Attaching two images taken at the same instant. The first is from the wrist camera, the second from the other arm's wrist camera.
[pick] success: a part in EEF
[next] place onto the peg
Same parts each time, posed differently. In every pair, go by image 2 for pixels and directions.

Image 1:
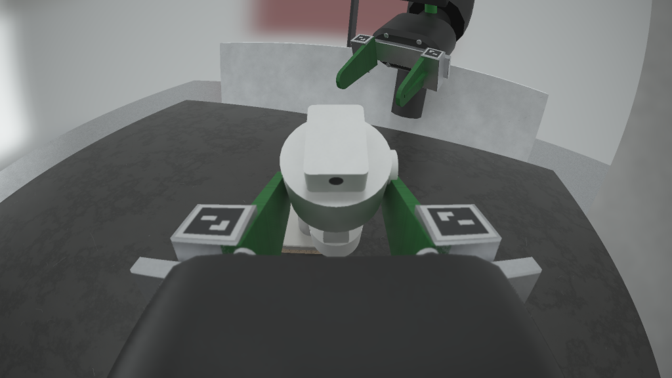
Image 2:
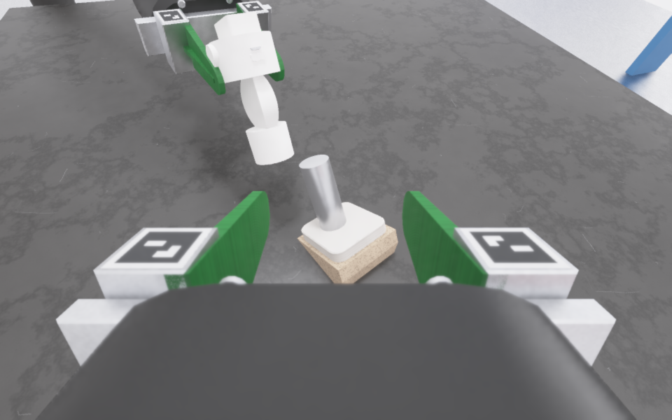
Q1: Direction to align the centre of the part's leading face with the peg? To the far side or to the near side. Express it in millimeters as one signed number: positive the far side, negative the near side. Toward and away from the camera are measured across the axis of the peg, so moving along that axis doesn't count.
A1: -23
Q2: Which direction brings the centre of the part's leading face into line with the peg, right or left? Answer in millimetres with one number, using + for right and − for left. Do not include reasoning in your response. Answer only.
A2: 26
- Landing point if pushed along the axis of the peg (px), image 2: (276, 162)
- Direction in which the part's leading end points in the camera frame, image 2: [0.19, 0.88, 0.44]

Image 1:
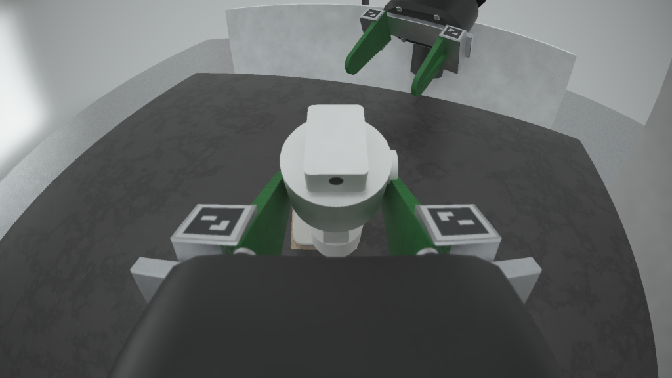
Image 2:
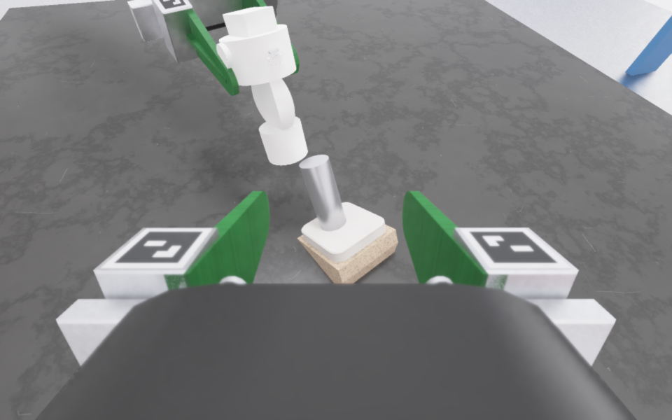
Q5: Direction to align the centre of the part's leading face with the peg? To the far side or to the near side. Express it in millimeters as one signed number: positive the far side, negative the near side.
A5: -18
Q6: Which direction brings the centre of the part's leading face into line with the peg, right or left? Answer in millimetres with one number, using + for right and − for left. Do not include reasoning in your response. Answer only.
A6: 16
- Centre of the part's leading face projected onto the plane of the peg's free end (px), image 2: (290, 160)
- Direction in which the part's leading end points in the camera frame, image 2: [0.15, 0.77, 0.62]

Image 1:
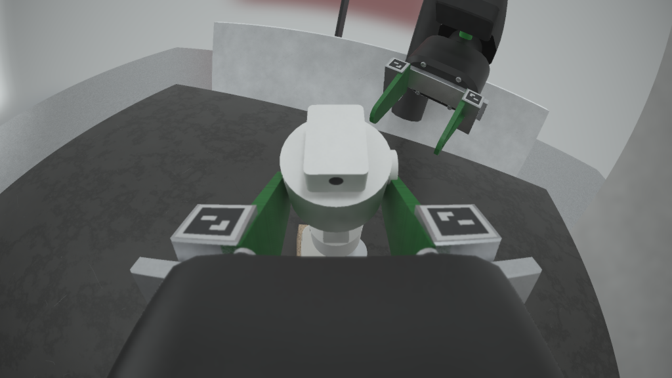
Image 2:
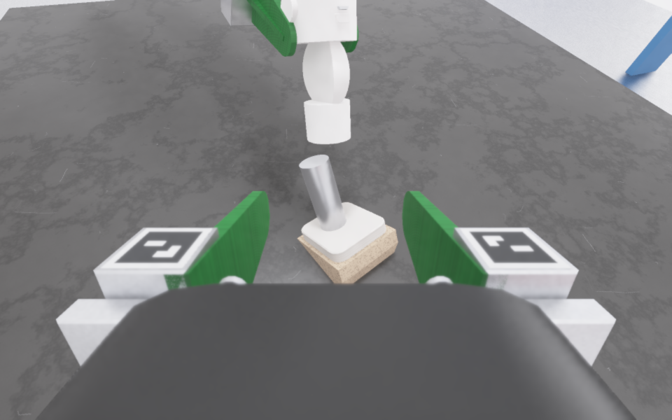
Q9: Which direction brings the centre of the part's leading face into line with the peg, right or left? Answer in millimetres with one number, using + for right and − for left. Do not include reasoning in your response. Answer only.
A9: -14
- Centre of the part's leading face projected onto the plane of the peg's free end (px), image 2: (333, 155)
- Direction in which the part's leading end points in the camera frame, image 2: [0.05, 0.88, 0.47]

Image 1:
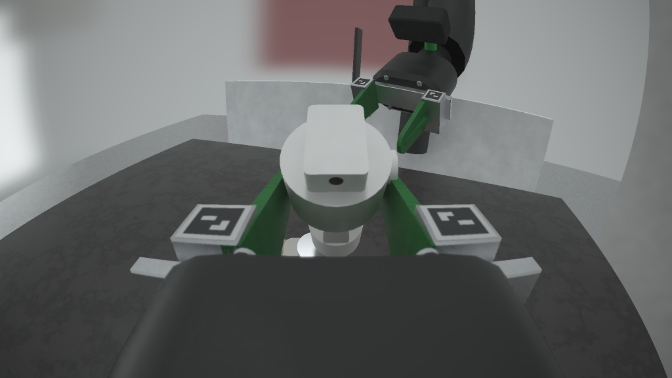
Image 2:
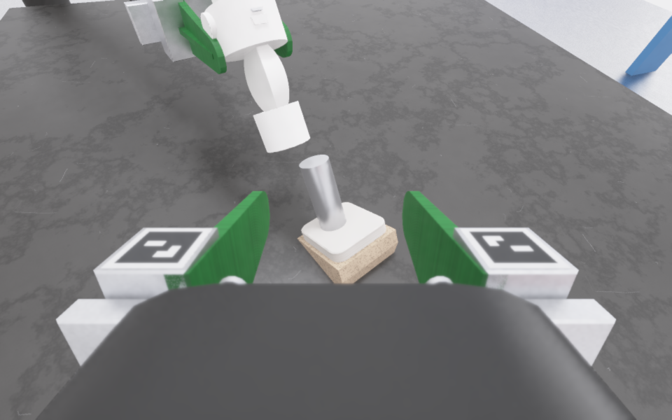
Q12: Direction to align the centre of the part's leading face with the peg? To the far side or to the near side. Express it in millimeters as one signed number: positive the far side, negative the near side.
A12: 5
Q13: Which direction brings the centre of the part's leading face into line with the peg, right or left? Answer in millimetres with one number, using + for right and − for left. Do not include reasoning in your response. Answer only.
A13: 13
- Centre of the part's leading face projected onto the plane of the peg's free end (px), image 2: (297, 169)
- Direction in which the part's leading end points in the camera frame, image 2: [0.28, 0.88, 0.37]
